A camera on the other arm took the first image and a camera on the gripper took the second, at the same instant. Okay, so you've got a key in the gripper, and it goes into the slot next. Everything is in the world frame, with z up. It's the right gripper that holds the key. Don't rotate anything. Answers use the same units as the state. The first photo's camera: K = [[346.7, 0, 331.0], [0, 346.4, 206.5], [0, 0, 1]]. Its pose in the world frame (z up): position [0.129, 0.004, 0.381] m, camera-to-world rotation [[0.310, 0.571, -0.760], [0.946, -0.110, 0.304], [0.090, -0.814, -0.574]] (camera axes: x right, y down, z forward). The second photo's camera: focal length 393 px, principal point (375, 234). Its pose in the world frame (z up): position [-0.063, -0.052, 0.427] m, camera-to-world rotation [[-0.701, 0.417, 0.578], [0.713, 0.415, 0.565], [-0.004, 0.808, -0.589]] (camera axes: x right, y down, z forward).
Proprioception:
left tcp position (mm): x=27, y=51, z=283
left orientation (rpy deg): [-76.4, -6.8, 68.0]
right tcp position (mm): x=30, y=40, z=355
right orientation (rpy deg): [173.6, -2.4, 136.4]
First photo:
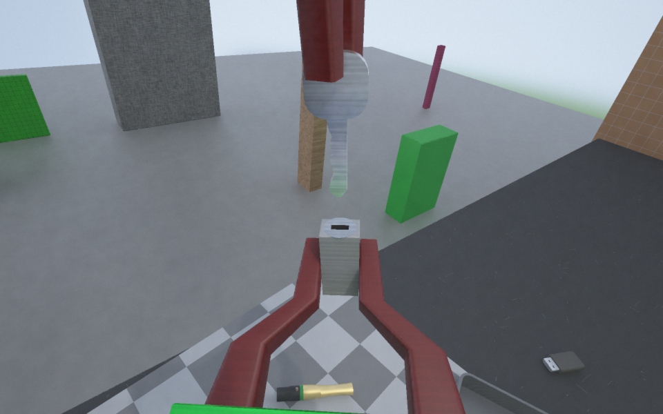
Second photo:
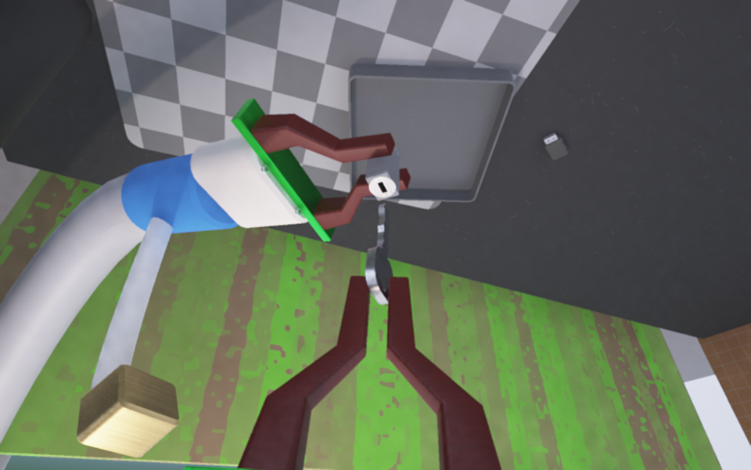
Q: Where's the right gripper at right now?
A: x=30, y=40, z=355
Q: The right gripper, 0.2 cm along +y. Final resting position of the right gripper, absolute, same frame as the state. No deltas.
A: x=30, y=42, z=355
